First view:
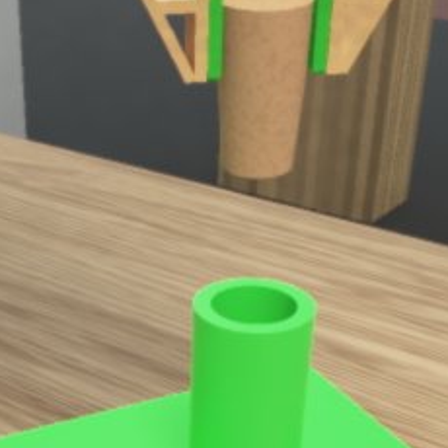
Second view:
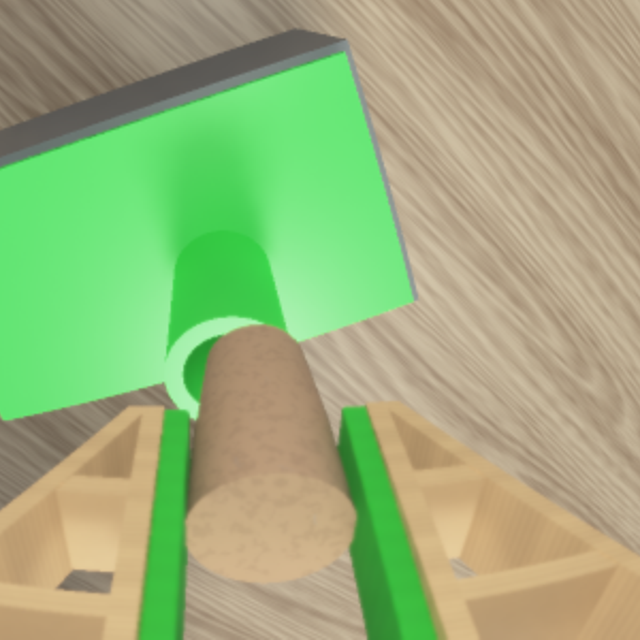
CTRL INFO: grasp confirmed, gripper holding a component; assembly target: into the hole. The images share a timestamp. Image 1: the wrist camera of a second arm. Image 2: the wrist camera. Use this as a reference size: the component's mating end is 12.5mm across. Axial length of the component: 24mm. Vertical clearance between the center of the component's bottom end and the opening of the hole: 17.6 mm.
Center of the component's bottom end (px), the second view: (255, 365)
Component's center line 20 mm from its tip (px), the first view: (263, 29)
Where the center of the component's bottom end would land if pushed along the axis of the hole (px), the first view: (250, 270)
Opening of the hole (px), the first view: (254, 304)

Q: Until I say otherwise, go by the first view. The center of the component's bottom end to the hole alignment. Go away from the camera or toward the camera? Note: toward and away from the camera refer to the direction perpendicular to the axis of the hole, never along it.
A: Toward
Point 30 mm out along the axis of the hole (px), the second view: (242, 525)
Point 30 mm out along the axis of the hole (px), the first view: (267, 106)

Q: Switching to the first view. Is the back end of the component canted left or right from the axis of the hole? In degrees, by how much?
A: Left, 1°

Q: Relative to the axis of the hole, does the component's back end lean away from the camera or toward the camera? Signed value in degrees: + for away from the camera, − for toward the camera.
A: -3

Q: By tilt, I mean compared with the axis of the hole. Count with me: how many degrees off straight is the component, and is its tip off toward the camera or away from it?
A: 3 degrees, away from the camera.
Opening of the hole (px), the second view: (230, 374)
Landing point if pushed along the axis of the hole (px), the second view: (245, 297)
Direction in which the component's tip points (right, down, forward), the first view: [0.03, 0.83, 0.56]
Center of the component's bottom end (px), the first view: (257, 164)

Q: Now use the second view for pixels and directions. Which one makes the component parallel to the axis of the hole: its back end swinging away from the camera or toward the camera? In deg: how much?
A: Toward, 3°

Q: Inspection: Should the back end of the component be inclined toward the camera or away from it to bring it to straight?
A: The back end should be inclined 3° toward the camera.

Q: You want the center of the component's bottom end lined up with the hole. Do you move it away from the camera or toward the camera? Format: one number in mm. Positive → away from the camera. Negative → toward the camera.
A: 12
